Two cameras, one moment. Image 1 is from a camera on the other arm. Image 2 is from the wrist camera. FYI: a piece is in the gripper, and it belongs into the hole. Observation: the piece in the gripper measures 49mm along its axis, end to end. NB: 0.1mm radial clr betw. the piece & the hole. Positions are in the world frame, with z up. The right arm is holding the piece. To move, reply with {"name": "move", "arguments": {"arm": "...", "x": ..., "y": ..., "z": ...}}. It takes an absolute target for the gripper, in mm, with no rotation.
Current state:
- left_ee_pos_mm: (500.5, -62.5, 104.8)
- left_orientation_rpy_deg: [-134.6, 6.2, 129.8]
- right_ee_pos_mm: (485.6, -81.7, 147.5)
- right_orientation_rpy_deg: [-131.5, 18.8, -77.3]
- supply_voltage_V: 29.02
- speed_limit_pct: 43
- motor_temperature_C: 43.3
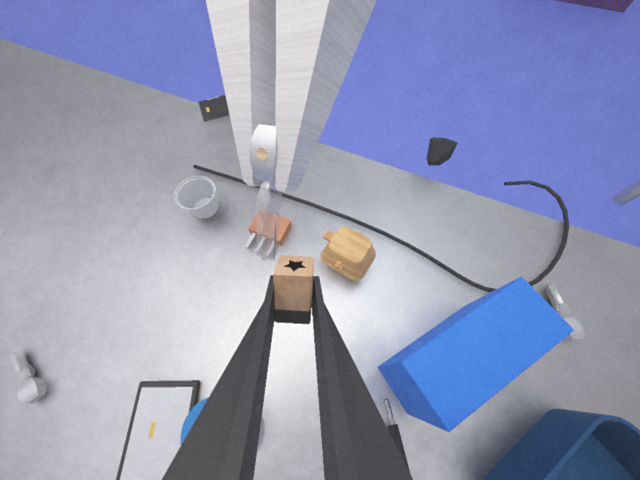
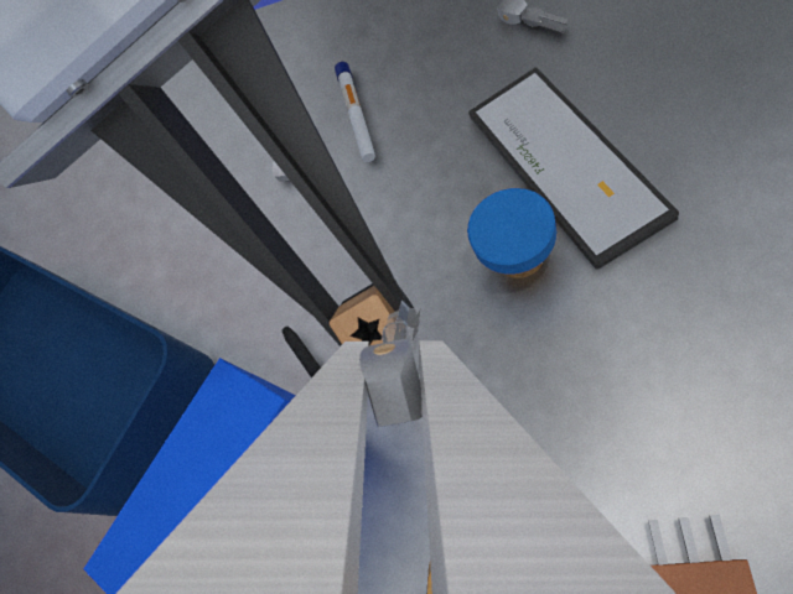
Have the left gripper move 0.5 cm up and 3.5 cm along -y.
{"name": "move", "arguments": {"arm": "left", "x": 500.5, "y": -97.5, "z": 109.8}}
